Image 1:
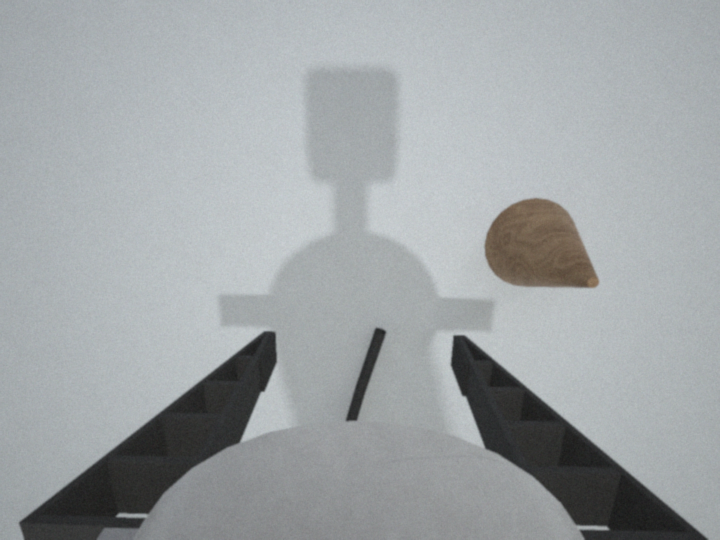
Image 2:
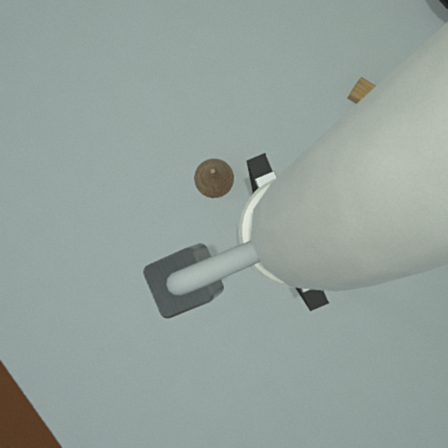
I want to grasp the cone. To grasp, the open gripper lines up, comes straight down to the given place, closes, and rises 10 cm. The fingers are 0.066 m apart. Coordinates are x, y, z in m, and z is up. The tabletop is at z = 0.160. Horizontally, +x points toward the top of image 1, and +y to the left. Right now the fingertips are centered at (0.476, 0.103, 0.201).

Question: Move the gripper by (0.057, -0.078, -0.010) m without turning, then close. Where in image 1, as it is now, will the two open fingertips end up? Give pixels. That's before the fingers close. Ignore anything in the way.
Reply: (492, 190) and (680, 193)

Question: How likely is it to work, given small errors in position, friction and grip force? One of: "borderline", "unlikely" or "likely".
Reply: unlikely
